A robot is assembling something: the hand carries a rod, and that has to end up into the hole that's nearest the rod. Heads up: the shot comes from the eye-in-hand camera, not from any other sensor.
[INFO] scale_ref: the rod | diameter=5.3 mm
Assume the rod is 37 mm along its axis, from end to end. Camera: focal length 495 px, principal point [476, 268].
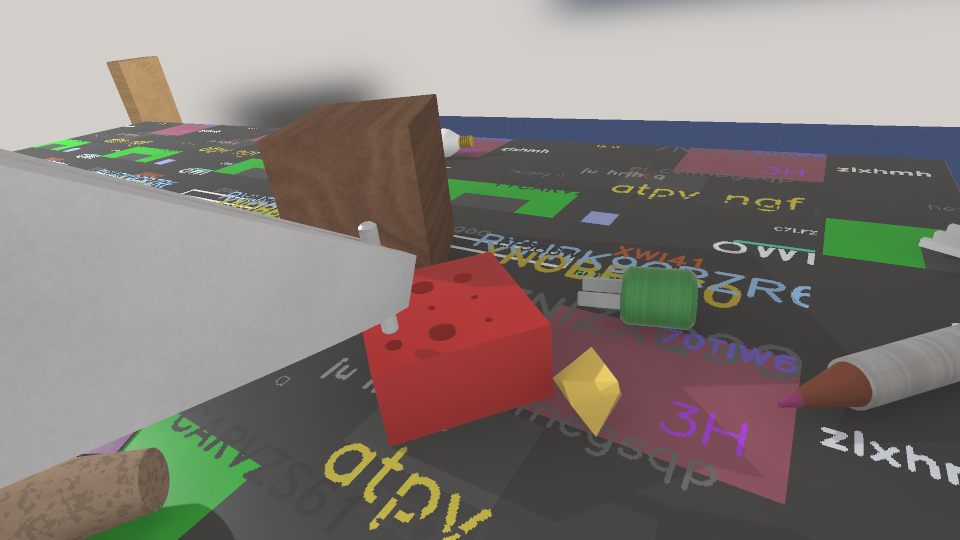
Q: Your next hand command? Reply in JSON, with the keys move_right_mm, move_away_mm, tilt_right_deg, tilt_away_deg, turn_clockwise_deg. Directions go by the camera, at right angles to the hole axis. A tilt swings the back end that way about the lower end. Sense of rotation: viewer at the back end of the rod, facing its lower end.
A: {"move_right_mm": 0.0, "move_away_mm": 0.0, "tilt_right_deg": 0, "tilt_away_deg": 0, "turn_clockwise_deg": 0}
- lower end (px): [390, 331]
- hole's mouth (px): [394, 344]
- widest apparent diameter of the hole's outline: 18 px
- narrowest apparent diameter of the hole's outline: 10 px
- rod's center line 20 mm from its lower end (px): [378, 276]
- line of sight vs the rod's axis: 57°
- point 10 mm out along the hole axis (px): [388, 319]
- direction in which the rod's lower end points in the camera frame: [0.11, 0.88, 0.47]
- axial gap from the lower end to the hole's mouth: 5 mm
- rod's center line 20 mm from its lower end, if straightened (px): [378, 276]
